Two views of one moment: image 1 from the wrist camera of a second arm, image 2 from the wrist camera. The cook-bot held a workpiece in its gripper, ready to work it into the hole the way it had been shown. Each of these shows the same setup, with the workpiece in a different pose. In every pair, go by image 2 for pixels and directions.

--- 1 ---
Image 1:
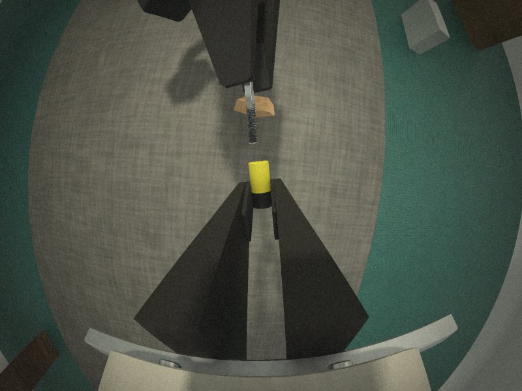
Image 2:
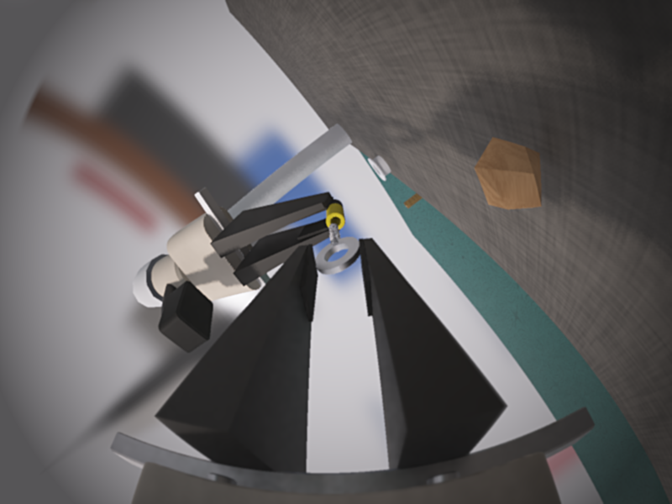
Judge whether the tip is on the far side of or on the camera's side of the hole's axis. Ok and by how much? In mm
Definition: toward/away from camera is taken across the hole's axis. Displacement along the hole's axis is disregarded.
camera's side, 1.0 mm
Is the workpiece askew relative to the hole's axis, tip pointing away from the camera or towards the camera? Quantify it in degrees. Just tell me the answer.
towards, 1 deg
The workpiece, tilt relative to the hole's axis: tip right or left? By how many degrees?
left, 3 deg
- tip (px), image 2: (333, 227)

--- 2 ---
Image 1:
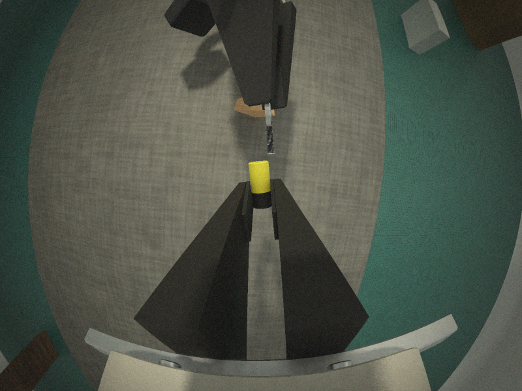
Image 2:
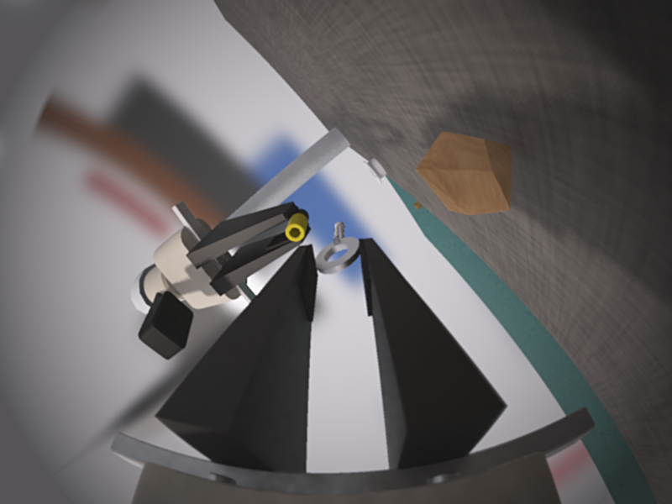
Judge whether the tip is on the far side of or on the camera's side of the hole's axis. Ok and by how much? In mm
camera's side, 9.7 mm
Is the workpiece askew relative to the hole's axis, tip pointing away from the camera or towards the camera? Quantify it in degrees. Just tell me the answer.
towards, 4 deg
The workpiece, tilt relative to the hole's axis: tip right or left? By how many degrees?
right, 2 deg
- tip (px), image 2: (340, 225)

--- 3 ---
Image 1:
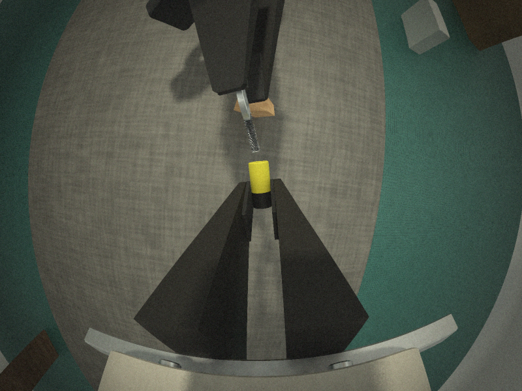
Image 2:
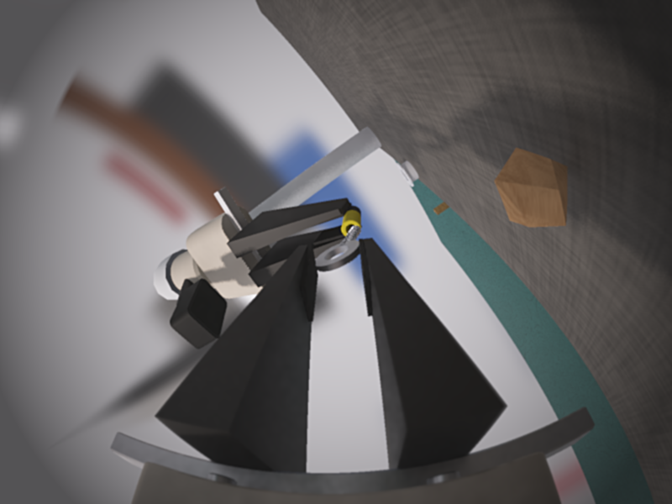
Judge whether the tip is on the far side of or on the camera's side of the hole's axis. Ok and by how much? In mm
camera's side, 2.7 mm
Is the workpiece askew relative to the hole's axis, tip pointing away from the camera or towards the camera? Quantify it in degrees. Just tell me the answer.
towards, 1 deg
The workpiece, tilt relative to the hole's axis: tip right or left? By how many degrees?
right, 15 deg
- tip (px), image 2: (356, 229)
